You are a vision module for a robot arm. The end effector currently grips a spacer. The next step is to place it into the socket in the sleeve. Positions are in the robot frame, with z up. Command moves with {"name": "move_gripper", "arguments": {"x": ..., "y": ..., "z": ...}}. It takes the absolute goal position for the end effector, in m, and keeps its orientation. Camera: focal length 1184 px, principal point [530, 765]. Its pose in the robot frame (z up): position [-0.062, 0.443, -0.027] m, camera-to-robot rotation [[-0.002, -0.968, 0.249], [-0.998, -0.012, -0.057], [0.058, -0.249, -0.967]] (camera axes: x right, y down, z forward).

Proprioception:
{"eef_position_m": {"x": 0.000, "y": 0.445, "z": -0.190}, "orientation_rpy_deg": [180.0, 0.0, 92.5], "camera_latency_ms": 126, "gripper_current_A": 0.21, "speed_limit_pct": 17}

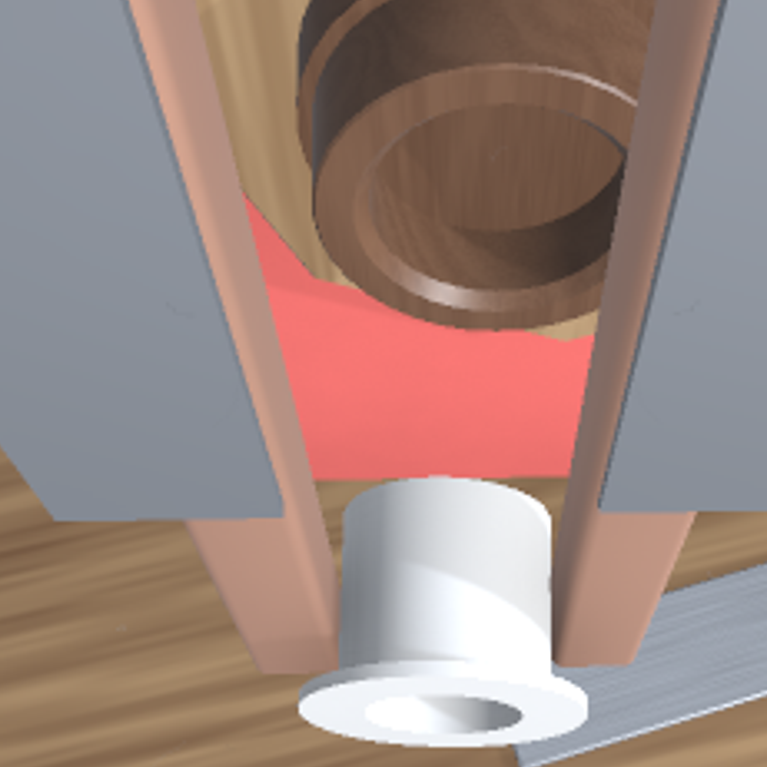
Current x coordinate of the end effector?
0.000

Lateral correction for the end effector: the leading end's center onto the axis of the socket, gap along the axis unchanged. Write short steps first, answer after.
Now at {"x": 0.000, "y": 0.445, "z": -0.190}
Move by {"x": 0.000, "y": -0.008, "z": 0.023}
x: 0.000 + 0.000 = 0.000
y: 0.445 - 0.008 = 0.437
z: -0.190 + 0.023 = -0.167
Answer: {"name": "move_gripper", "arguments": {"x": 0.000, "y": 0.437, "z": -0.167}}
